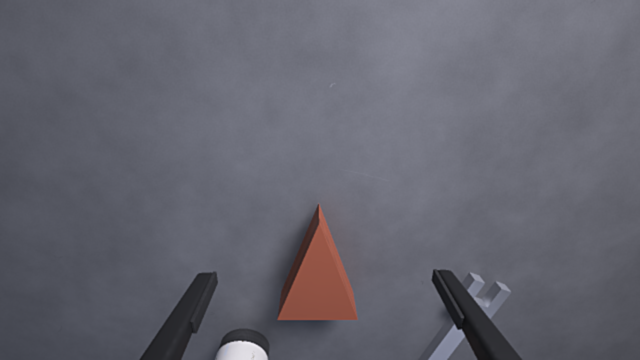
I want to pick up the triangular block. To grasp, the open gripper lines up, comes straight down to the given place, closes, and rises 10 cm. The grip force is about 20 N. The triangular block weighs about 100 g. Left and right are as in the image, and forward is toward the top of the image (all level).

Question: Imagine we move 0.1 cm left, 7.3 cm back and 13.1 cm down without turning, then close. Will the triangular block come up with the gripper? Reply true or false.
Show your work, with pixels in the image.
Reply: Open fingertips: (273, 243) and (363, 242)
Their height above the table: 1.5 cm
Way in: clear.
The fingers overlap it by 1.9 cm from their tips.
Width at the pads: 2.2 cm
Once gripped, the pads press on it about 20° from head-on.
Weight: about 100 g
Center of mass: (317, 276), 3.4 cm horizontally from the middle of where it's gripped
The pads can hold that.
Answer: true

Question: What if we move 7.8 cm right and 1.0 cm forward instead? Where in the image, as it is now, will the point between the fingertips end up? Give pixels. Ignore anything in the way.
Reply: (553, 250)

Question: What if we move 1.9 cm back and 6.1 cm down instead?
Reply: (321, 230)
